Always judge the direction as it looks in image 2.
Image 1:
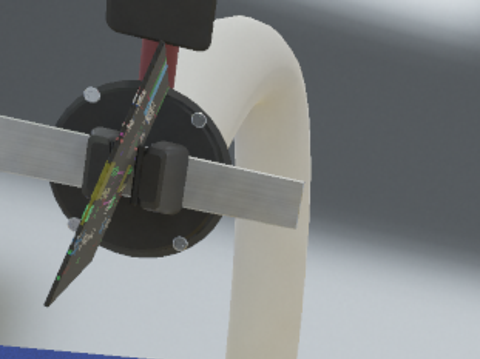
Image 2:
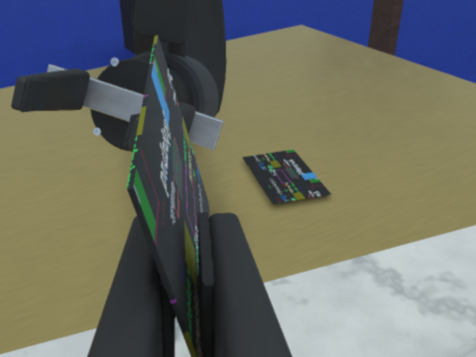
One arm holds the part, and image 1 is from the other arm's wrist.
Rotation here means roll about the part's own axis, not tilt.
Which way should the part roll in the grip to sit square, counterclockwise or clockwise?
clockwise
